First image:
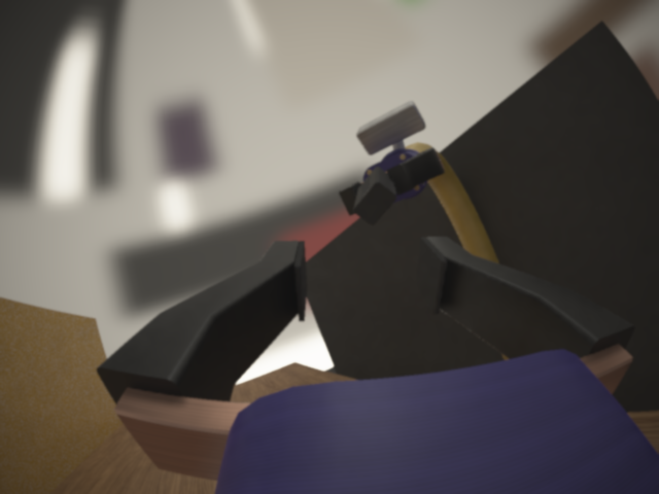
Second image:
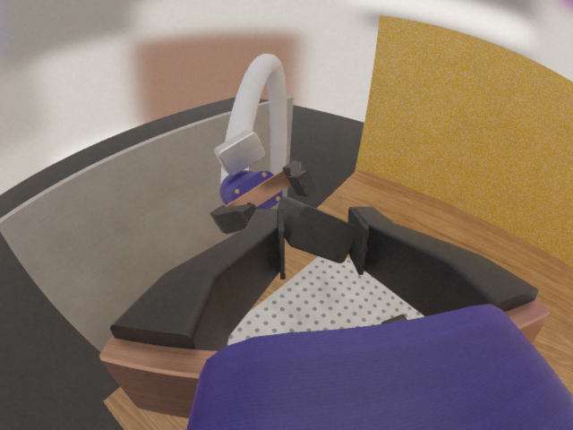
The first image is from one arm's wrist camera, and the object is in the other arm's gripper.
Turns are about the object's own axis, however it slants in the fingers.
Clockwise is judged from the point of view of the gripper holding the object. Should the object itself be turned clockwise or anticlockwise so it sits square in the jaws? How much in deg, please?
Anticlockwise, 24 degrees
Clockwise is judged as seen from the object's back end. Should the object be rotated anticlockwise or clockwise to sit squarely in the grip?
Anticlockwise
